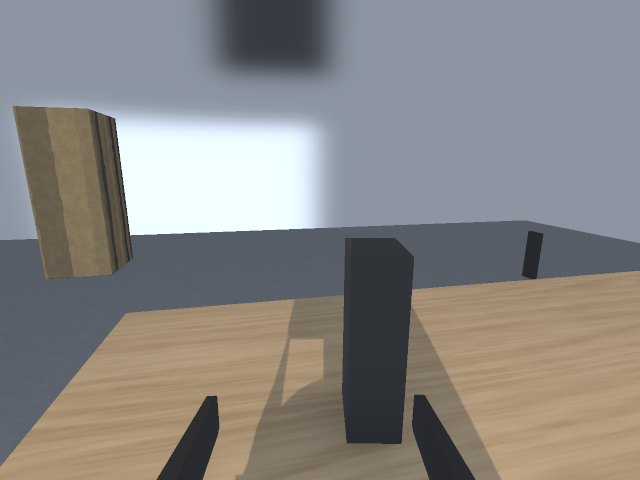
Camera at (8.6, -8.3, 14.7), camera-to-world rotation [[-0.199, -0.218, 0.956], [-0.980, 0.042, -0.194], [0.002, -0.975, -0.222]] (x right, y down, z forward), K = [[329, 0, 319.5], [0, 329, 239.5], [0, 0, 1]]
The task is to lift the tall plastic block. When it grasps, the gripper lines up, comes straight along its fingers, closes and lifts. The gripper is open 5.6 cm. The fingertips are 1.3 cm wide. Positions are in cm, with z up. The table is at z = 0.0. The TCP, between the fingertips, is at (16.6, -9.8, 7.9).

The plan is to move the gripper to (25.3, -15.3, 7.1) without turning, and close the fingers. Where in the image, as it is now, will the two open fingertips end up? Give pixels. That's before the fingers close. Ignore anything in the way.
(333, 300) and (430, 300)

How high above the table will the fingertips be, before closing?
7.1 cm

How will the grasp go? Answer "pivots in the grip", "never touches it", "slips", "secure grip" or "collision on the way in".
secure grip
